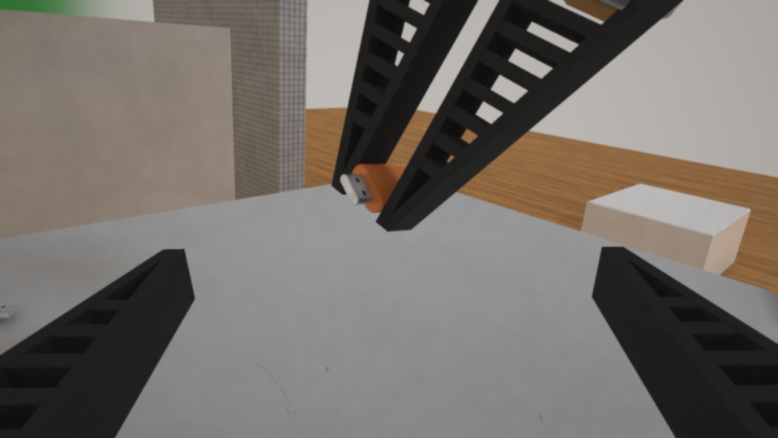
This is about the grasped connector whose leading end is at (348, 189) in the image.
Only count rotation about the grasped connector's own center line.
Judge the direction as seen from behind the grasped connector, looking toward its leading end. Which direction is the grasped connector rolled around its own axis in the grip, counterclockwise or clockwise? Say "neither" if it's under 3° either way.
Counterclockwise
